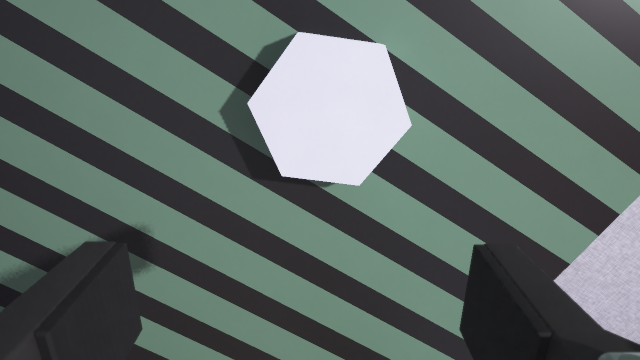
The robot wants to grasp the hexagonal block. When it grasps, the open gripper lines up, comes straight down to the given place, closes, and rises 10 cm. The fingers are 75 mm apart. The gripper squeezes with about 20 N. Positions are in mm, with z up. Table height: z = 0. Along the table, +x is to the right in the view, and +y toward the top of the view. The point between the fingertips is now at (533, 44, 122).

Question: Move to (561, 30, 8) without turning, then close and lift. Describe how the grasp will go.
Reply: A finger hits the hexagonal block on the way in.

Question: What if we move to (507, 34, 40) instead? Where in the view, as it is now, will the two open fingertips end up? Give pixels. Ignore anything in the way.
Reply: (159, 189) and (335, 190)

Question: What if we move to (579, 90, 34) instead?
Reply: (327, 49) and (518, 51)

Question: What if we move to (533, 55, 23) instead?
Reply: (224, 132) and (391, 133)
